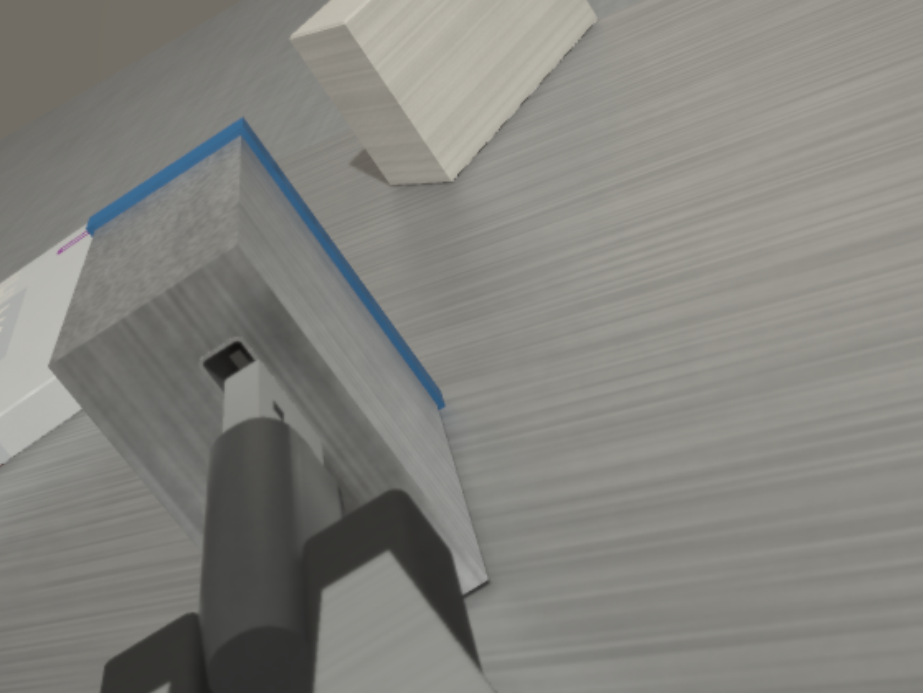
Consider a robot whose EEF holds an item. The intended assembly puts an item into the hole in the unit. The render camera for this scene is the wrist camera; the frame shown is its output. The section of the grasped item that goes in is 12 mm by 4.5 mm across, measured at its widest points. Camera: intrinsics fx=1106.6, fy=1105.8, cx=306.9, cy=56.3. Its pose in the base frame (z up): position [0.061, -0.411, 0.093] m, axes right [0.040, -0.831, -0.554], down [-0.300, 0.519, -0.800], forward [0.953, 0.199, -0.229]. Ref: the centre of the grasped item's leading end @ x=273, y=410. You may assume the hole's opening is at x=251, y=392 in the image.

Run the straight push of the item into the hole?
Not yet. Shift the item 2.3 mm left and 2.0 mm away from the camera. Then guide it straight in.

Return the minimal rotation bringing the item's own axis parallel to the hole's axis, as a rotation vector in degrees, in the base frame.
[0, 0, 0]

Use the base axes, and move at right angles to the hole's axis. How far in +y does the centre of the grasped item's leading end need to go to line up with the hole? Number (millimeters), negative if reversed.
+3.0

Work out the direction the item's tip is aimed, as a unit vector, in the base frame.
[0.99, 0.11, 0.00]

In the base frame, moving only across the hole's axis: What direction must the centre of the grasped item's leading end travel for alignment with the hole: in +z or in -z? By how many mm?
-z, 0.4 mm

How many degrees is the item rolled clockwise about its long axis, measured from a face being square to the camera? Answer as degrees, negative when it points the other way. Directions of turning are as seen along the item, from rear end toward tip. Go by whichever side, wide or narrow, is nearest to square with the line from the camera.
-32

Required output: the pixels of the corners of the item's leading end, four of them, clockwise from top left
x=223, y=379, x=259, y=357, x=322, y=440, x=287, y=461

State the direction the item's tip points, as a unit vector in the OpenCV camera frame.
[-0.05, -0.24, 0.97]

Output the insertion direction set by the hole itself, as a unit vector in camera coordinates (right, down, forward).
[-0.05, -0.24, 0.97]

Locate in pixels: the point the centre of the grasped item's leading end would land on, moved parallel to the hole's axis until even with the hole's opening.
x=272, y=375

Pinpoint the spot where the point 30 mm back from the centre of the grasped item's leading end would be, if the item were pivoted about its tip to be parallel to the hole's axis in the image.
x=280, y=618
